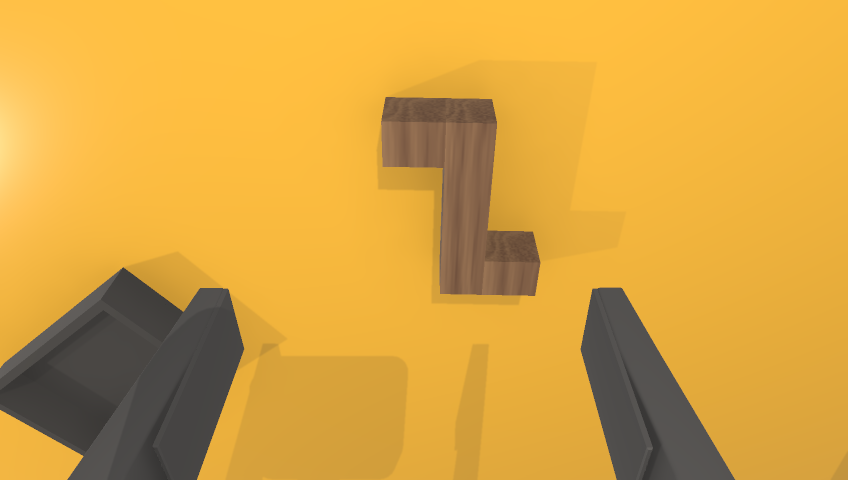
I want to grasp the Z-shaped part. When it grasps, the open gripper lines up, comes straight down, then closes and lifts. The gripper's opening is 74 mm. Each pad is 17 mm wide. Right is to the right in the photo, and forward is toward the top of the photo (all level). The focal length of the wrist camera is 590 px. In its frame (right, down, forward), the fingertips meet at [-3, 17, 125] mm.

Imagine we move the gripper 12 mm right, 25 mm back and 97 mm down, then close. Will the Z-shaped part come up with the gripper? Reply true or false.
true

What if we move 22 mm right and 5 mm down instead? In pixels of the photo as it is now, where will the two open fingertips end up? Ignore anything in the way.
[343, 304] and [683, 304]

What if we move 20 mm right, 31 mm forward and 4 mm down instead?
[317, 183] and [713, 182]
